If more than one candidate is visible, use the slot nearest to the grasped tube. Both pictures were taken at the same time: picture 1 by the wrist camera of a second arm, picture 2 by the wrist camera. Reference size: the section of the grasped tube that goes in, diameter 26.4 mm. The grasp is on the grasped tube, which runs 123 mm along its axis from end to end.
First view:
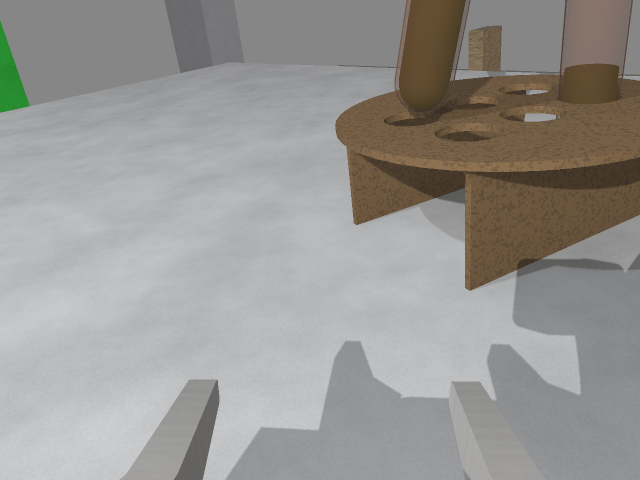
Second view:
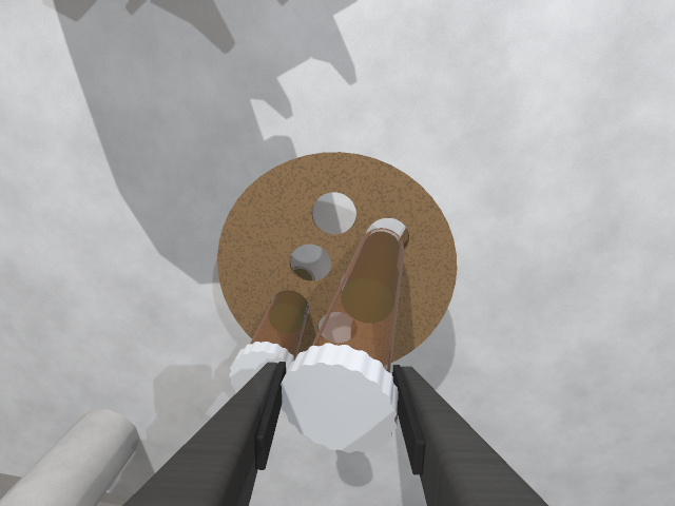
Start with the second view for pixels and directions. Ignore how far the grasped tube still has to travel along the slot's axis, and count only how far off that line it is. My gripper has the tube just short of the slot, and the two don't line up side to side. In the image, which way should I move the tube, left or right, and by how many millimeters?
Right, 2.6 mm
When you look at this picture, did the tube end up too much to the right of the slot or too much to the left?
left
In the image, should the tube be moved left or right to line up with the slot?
Right
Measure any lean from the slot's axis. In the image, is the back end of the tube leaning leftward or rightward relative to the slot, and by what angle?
Leftward, 12°
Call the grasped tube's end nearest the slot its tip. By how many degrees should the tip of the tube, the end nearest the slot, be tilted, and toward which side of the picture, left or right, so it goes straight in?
12° to the left
